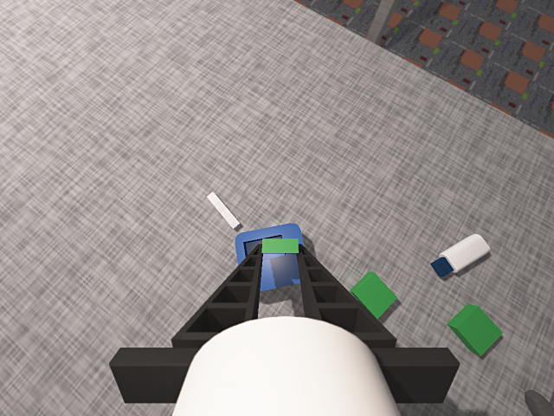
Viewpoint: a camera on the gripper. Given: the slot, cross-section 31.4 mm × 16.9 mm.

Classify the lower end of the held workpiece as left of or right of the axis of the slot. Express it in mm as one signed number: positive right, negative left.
11.9
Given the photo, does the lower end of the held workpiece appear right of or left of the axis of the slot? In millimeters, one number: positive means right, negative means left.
11.9
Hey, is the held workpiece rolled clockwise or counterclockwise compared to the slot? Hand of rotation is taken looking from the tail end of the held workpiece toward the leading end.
clockwise
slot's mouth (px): (264, 248)
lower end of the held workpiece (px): (279, 247)
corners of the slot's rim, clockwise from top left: (243, 242), (281, 234), (285, 255), (246, 263)
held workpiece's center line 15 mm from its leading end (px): (279, 246)
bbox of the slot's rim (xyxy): [243, 234, 285, 263]
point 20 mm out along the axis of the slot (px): (262, 247)
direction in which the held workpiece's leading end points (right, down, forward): [-0.01, 0.23, 0.97]
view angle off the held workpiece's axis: 3°
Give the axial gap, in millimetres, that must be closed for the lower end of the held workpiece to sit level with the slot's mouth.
Can't tell exactly when looking along the axis: probably 0 to 11 mm. A look from the side would settle it.
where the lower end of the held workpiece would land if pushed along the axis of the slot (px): (279, 247)
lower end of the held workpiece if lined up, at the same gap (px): (264, 248)
